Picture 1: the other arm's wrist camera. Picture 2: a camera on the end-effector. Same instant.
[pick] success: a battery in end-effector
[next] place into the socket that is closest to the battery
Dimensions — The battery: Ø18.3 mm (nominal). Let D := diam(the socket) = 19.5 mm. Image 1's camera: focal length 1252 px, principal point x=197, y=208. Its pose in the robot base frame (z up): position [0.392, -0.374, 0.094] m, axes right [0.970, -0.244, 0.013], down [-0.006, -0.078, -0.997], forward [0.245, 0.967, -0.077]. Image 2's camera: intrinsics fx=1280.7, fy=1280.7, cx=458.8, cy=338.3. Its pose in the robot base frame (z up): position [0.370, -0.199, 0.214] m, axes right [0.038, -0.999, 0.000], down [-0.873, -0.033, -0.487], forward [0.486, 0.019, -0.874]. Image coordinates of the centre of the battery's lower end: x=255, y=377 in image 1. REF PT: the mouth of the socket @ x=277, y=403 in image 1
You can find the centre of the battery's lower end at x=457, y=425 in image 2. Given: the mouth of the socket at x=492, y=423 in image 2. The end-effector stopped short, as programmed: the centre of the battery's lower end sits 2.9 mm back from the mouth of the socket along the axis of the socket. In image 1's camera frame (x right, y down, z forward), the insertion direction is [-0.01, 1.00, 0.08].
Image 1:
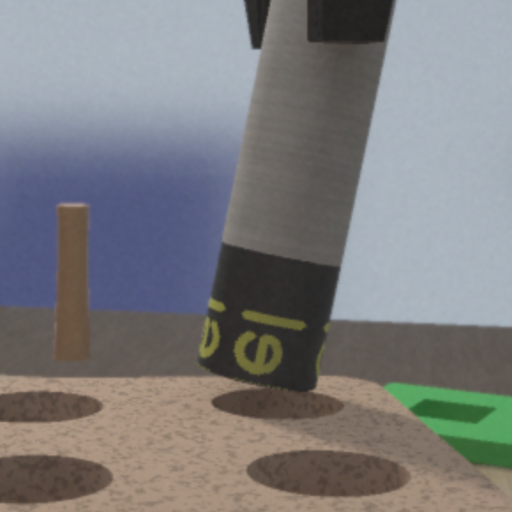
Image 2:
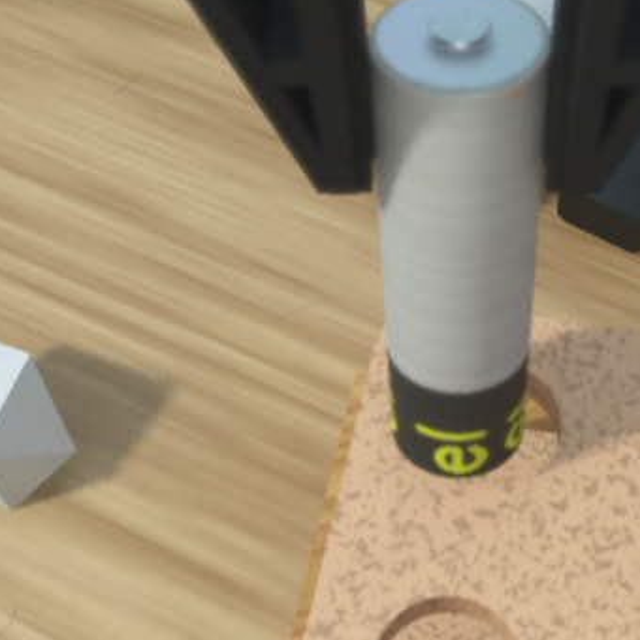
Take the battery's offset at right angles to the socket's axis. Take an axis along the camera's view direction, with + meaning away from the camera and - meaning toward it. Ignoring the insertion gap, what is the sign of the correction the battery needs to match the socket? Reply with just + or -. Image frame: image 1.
-
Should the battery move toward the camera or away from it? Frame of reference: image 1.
toward
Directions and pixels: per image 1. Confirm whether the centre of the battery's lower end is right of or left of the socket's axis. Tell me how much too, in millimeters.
Left, 3.3 mm
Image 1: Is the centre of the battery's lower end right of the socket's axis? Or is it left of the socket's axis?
Left
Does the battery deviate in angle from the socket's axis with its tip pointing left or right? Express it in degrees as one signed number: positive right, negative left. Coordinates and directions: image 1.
-11
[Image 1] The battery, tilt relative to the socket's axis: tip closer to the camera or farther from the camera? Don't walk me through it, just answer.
Closer
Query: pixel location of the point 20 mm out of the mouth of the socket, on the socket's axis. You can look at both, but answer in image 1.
x=279, y=268
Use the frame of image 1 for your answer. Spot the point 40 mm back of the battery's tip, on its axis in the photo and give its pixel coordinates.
x=309, y=116
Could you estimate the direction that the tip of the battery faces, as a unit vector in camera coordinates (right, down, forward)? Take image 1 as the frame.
[-0.20, 0.98, 0.02]
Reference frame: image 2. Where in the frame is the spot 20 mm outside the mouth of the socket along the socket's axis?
x=496, y=355
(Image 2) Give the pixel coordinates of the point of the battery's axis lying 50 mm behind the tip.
x=459, y=150
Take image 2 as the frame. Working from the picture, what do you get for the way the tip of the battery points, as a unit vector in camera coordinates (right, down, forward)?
[0.00, 0.65, 0.76]
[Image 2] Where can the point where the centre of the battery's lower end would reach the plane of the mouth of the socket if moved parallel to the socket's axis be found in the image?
x=457, y=434
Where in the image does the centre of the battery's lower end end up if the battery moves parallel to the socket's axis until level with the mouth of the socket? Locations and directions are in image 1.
x=255, y=396
